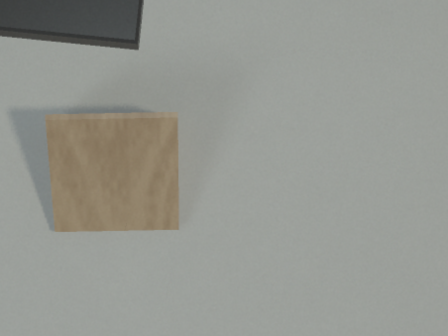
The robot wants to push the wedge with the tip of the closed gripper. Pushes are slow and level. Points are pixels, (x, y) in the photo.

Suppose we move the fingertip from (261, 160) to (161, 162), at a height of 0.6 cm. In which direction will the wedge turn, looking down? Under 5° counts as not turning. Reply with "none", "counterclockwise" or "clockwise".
none
